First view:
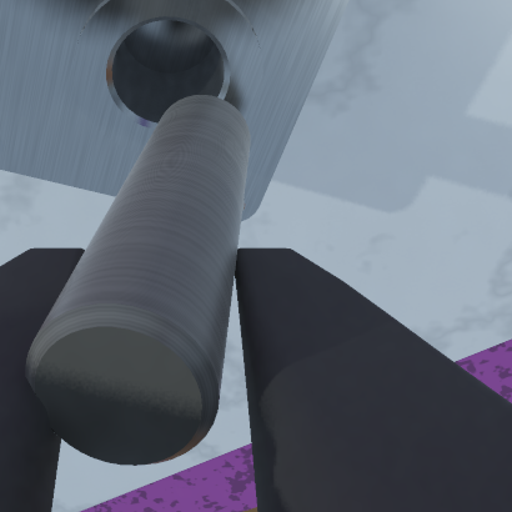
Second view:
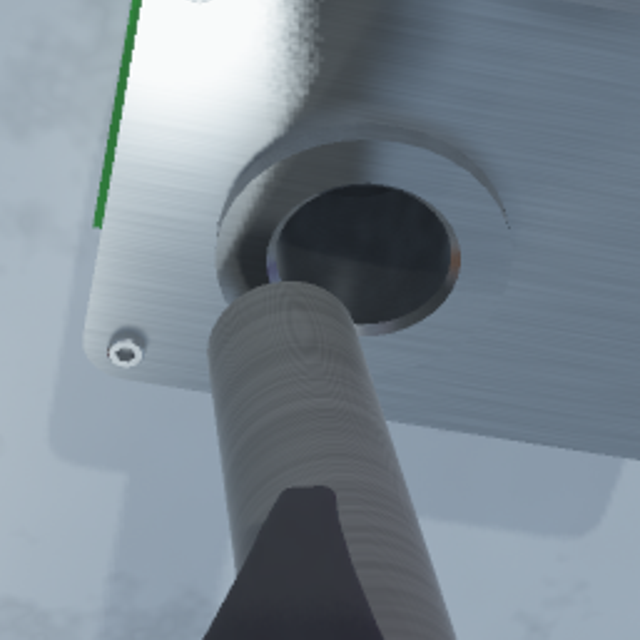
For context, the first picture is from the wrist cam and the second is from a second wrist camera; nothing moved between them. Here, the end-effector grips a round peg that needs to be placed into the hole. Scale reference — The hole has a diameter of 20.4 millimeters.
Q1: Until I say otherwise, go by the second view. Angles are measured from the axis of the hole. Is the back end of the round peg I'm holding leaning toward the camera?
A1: Yes.
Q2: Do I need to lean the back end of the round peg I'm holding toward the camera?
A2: No.
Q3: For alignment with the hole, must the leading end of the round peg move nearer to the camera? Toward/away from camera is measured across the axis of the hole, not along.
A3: yes
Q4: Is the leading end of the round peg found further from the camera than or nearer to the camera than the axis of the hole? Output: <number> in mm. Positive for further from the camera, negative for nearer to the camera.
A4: 7.1
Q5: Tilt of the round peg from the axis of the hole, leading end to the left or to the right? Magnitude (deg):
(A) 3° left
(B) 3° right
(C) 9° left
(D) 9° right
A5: C
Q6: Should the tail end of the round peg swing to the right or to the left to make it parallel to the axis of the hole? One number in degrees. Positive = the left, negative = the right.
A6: 9
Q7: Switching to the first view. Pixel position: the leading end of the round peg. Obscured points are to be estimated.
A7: [203, 138]
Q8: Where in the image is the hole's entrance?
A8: [168, 76]
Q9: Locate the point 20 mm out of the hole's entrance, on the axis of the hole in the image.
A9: [166, 129]
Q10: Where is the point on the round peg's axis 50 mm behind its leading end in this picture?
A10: [154, 286]
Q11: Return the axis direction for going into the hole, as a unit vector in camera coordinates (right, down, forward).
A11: [0.00, -0.51, 0.86]
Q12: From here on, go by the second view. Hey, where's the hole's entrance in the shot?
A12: [363, 262]
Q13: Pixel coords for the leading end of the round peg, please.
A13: [280, 341]
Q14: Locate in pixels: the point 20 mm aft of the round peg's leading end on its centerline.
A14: [307, 459]
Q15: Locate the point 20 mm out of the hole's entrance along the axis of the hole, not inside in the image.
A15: [370, 395]
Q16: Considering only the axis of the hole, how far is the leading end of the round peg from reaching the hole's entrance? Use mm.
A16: 4.9 mm
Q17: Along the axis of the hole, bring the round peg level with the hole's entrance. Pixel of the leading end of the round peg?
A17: [281, 310]
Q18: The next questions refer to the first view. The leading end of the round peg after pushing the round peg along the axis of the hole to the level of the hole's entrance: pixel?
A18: [202, 125]
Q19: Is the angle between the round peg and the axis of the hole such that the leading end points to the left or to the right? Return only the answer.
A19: right
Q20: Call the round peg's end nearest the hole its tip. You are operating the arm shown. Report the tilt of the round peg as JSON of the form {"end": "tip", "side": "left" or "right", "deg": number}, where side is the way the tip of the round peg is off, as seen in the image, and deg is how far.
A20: {"end": "tip", "side": "right", "deg": 8}
